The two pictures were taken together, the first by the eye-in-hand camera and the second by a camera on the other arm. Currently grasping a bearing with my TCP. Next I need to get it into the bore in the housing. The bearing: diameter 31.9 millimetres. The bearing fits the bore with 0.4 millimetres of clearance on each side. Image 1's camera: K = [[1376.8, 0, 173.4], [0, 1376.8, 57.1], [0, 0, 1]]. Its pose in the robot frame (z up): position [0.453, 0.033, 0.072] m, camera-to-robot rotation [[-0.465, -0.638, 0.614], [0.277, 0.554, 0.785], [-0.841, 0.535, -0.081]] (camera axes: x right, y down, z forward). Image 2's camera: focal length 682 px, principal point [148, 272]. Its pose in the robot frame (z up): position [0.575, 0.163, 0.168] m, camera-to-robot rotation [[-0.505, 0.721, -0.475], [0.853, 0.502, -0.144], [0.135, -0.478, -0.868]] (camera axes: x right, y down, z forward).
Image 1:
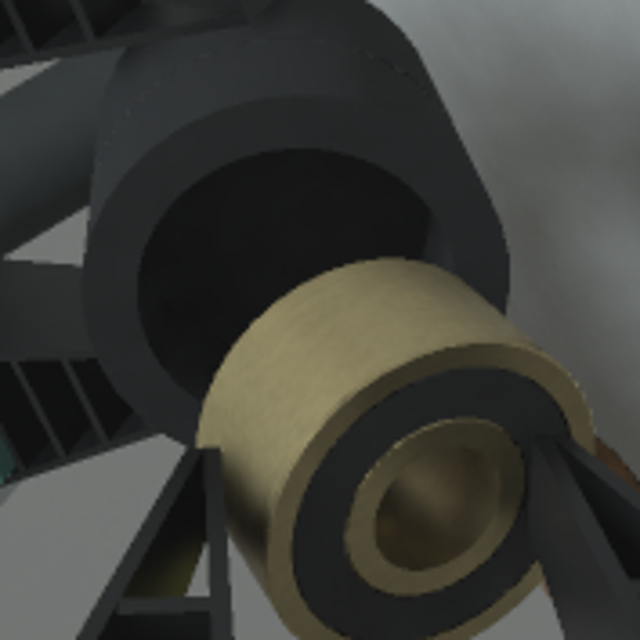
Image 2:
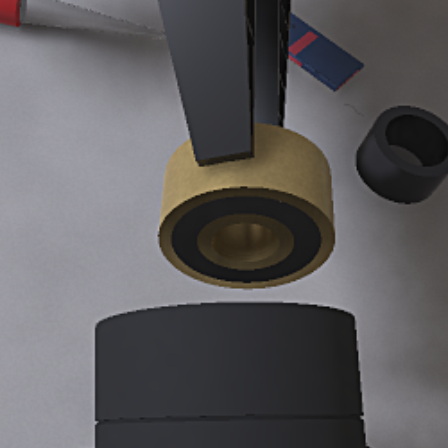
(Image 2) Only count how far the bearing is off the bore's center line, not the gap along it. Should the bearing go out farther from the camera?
No
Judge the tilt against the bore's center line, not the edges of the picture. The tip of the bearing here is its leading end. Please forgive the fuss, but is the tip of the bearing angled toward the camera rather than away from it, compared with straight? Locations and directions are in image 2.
Yes
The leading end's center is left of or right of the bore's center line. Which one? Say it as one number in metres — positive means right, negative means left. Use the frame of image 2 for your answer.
+0.005
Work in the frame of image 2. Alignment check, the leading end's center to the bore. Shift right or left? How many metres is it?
0.005 m left
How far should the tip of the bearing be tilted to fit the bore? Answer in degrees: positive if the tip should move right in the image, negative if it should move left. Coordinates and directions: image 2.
+4°
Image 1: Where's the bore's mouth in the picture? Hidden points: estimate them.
[295, 293]
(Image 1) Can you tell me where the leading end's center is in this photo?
[355, 413]
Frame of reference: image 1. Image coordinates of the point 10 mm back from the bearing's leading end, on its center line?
[409, 476]
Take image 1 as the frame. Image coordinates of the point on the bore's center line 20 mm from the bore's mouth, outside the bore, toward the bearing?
[315, 408]
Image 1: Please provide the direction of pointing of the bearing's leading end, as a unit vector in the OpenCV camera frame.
[-0.35, -0.31, 0.88]
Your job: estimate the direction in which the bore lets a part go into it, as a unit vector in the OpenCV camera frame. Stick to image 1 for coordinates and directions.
[-0.01, -0.36, 0.93]
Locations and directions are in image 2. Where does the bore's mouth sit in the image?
[222, 325]
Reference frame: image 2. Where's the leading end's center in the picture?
[245, 243]
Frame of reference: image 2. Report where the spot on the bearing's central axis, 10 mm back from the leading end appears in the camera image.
[245, 200]
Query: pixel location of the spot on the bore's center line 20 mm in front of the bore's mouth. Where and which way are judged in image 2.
[218, 216]
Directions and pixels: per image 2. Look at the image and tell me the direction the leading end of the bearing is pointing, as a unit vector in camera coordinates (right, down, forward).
[-0.09, 0.84, -0.54]
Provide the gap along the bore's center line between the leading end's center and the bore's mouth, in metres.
0.016
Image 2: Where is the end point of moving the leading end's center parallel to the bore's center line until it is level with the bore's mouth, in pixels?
[249, 327]
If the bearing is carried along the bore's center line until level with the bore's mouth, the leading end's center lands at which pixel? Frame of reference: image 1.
[336, 324]
